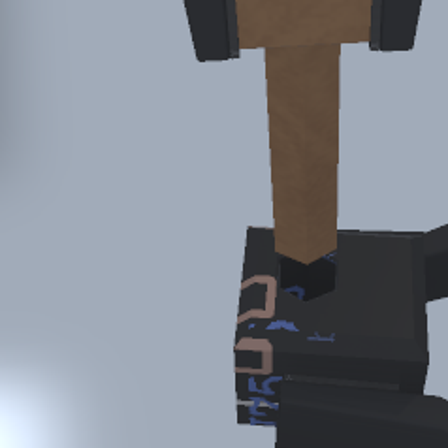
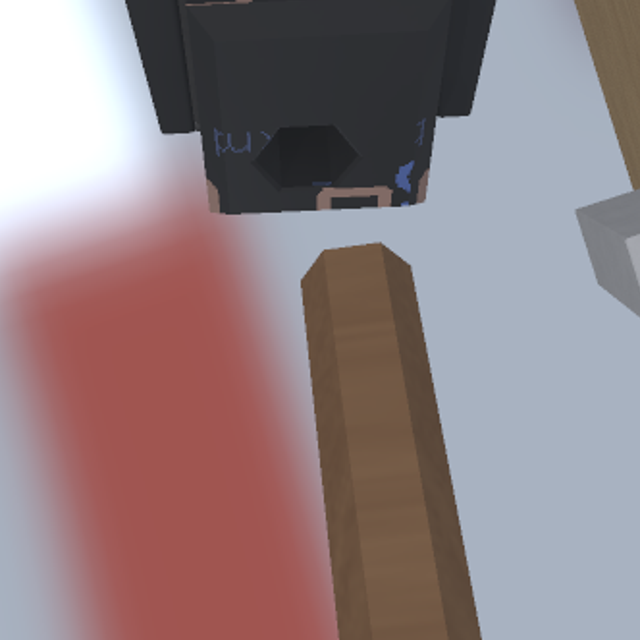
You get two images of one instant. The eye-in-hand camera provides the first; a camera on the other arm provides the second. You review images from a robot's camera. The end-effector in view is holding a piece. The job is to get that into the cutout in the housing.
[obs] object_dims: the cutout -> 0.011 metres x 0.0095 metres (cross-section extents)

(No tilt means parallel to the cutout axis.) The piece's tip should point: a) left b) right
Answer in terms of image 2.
b
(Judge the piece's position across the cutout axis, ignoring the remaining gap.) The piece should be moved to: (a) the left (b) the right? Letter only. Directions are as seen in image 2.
a
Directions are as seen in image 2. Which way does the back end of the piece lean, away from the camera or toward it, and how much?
Away from the camera, 1.9 degrees.
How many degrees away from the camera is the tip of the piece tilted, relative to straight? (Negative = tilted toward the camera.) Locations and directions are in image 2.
-1.9°
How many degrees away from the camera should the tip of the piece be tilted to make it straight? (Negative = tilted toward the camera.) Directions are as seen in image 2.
1.9°
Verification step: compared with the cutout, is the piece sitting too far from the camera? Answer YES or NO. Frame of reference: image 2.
YES
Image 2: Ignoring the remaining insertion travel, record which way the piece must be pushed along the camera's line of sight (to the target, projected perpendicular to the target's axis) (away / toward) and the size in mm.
Toward, 0.8 mm
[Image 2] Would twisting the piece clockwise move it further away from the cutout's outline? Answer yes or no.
No
